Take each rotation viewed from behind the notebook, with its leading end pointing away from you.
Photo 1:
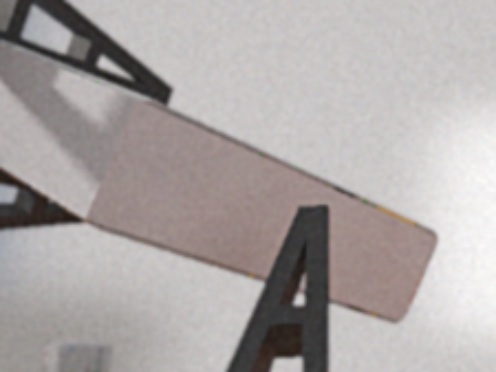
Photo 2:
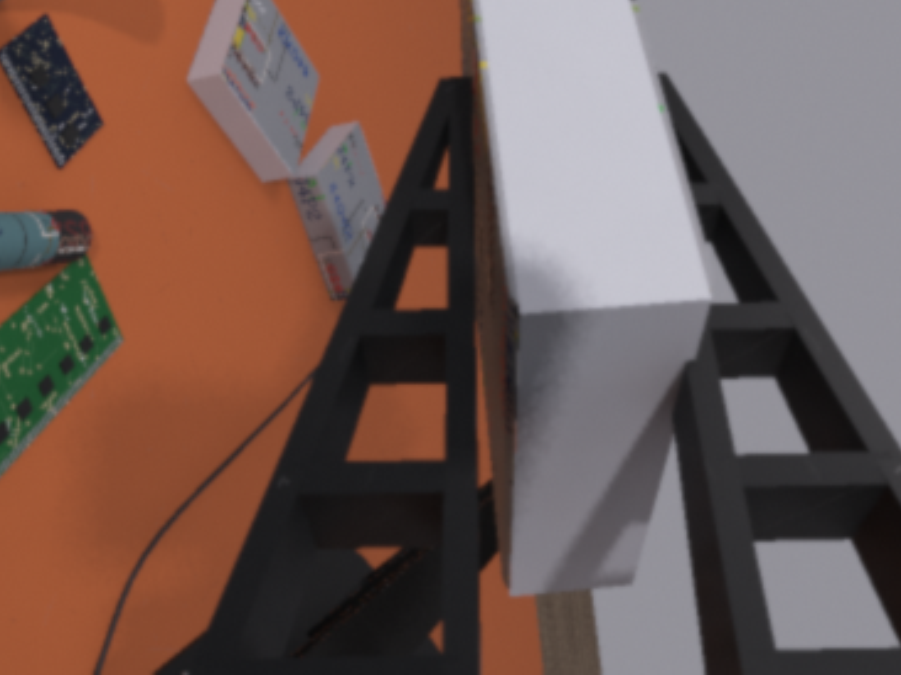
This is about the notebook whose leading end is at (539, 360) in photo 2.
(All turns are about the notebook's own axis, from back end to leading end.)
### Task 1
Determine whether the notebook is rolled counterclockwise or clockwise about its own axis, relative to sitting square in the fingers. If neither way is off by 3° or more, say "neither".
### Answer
counterclockwise
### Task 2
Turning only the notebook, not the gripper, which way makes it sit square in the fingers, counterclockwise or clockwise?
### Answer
clockwise
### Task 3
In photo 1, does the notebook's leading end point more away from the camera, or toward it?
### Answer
toward
